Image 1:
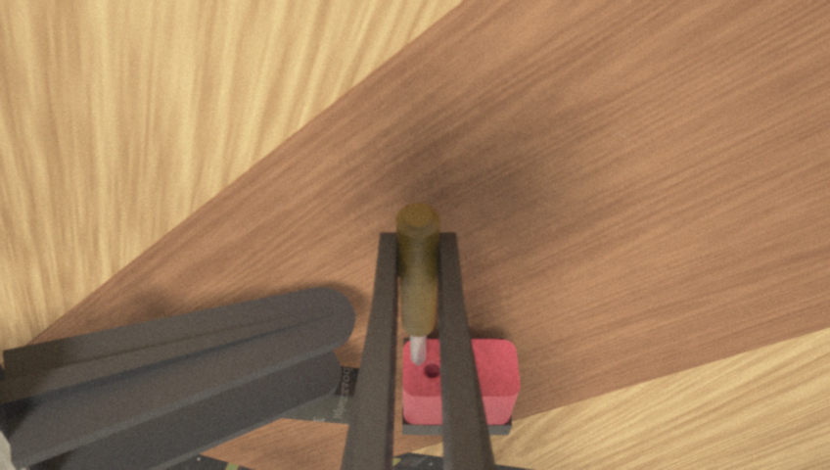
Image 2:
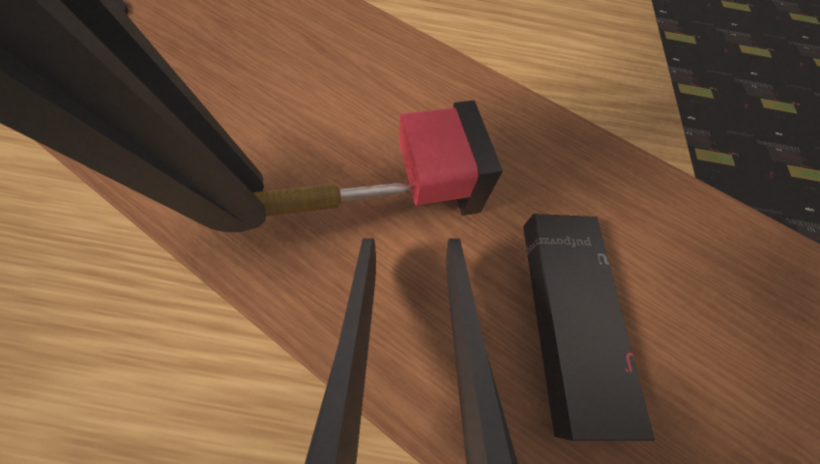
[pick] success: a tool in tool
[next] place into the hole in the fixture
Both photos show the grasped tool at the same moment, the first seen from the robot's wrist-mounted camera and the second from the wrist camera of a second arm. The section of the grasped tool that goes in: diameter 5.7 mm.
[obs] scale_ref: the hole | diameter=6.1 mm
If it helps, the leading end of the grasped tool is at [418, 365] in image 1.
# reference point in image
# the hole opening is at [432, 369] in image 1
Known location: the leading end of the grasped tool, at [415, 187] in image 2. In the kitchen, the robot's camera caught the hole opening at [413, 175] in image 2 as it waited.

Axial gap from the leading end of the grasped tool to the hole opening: 0.2 mm
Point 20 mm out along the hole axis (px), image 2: [372, 181]
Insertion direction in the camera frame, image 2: [0.97, -0.16, 0.16]
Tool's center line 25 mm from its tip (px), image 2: [363, 192]
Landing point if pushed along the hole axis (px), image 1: [418, 365]
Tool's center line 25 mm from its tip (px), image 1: [418, 337]
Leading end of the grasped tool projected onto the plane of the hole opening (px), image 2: [415, 186]

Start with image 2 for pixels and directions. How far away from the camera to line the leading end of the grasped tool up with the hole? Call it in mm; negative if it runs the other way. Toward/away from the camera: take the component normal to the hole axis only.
1.6
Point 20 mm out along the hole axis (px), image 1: [433, 344]

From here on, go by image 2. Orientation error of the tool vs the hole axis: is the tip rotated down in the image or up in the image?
Down

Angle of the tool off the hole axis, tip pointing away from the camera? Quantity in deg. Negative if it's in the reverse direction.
4

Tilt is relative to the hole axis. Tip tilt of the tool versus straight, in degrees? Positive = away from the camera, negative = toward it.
+4°
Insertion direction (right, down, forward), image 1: [-0.01, 0.64, 0.77]

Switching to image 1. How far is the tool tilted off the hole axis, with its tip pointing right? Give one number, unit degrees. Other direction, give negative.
0

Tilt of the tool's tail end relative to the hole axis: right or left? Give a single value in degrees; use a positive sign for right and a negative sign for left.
0

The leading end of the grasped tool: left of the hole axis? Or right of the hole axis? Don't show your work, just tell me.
Left
